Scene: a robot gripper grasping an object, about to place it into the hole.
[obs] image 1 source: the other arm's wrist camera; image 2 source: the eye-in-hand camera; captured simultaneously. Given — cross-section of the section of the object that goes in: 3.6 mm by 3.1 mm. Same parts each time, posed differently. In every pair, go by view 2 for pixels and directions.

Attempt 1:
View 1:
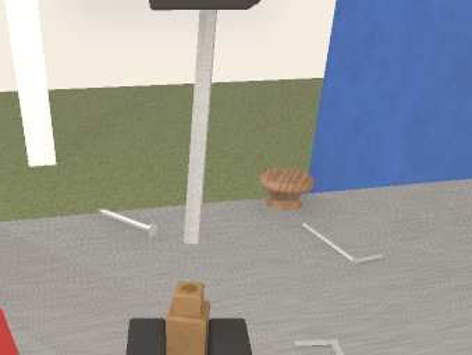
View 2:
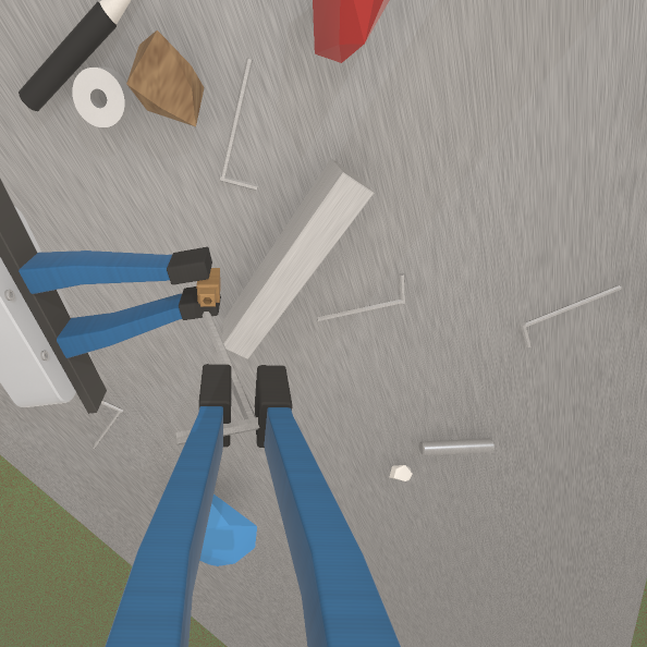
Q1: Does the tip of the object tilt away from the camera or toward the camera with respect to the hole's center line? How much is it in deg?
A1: away, 2°

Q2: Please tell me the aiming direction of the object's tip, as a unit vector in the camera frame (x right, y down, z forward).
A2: [-0.26, -0.55, 0.79]

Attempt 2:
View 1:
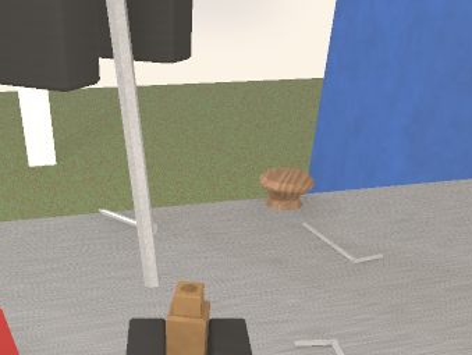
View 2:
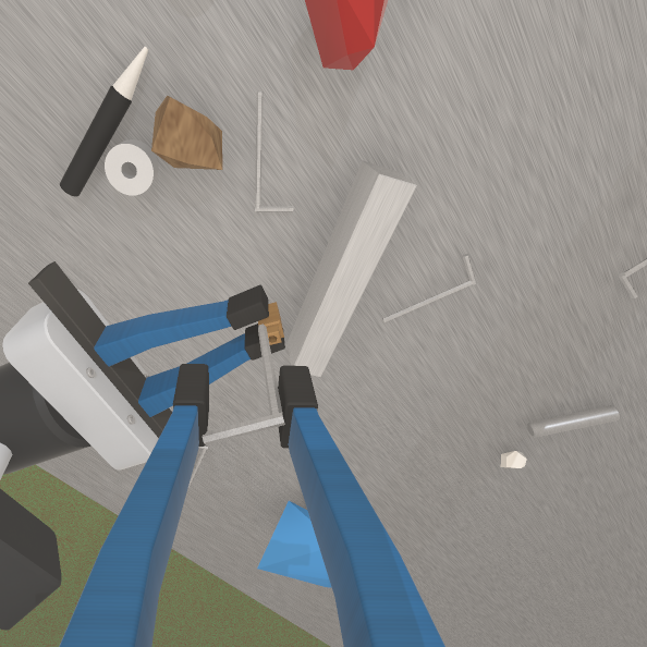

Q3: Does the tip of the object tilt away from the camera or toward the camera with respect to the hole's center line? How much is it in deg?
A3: away, 7°

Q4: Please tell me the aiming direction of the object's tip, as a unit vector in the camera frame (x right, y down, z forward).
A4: [0.00, -0.44, 0.90]

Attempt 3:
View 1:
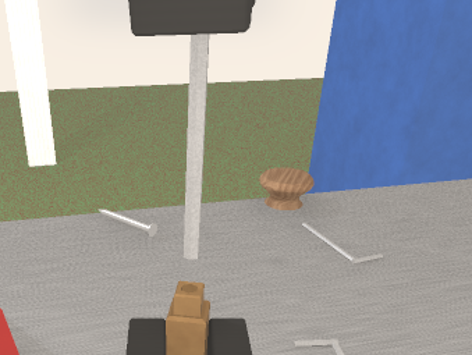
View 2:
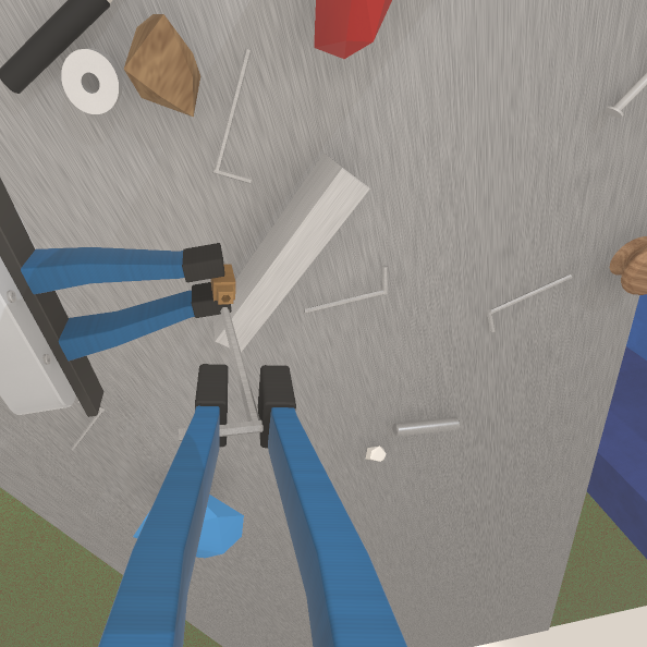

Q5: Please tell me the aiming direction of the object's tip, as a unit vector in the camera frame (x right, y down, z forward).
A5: [-0.15, -0.59, 0.79]

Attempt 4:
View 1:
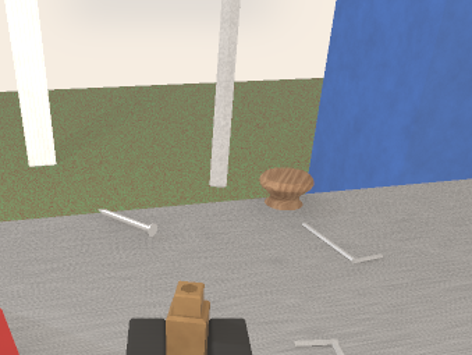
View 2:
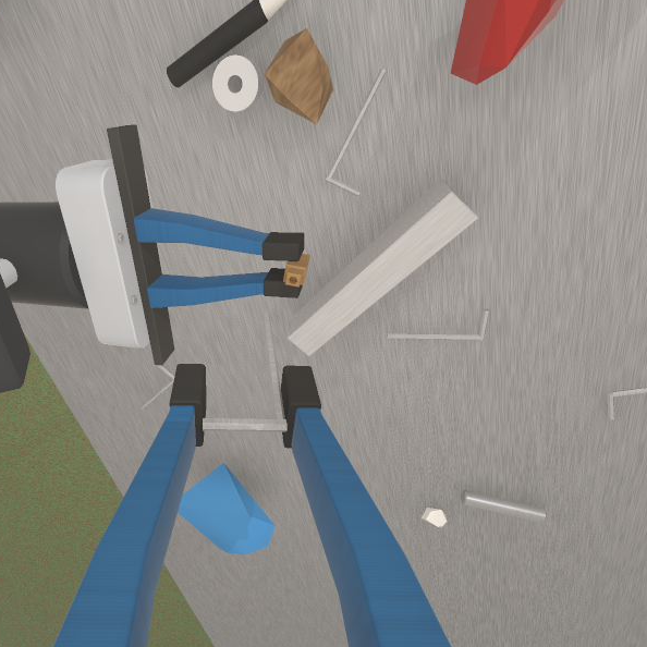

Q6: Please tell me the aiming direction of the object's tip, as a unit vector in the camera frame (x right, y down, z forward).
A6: [0.01, -0.55, 0.83]

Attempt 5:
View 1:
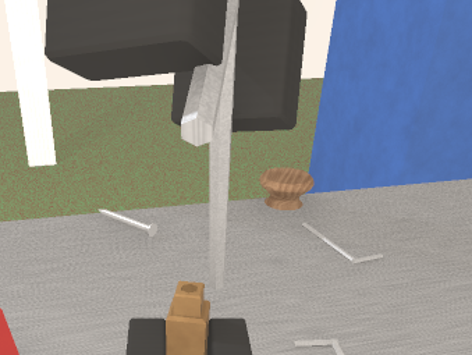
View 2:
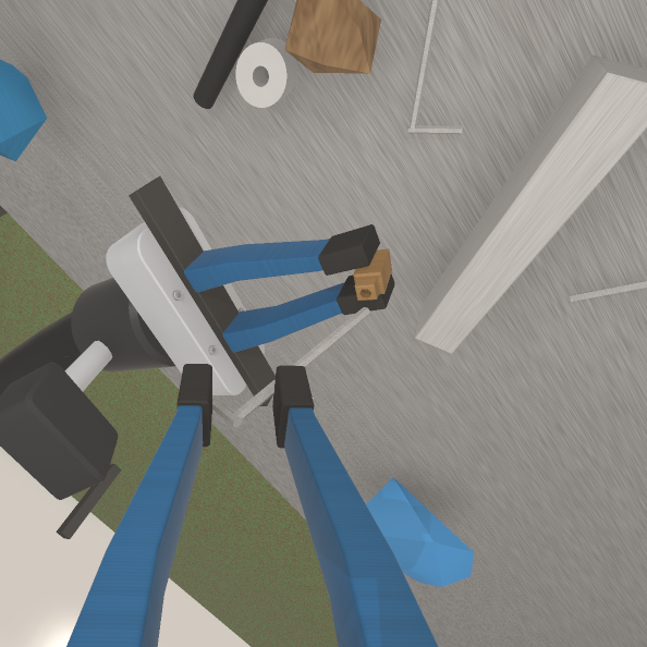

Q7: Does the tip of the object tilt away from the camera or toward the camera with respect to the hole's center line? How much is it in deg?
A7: toward, 12°

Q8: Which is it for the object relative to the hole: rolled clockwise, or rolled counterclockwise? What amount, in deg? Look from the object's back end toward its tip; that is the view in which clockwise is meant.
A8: clockwise, 1°

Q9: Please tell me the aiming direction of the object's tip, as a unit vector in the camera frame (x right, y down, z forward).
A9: [0.76, -0.56, 0.33]
